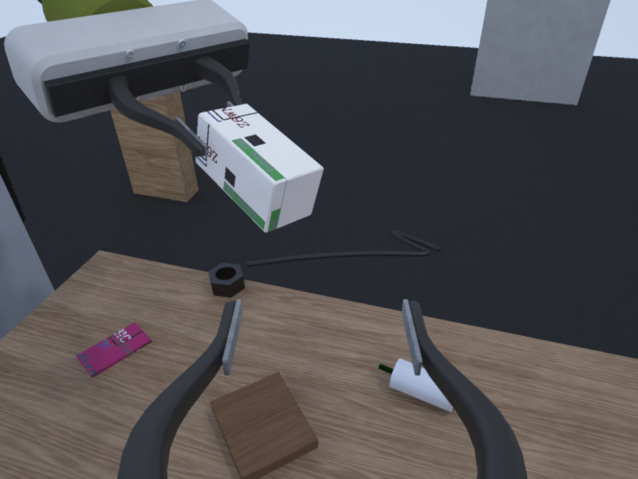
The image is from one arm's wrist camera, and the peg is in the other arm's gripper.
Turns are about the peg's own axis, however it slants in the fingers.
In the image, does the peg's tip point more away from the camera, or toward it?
Toward
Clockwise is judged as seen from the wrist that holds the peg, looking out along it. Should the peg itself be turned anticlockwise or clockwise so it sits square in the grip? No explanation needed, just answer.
Clockwise
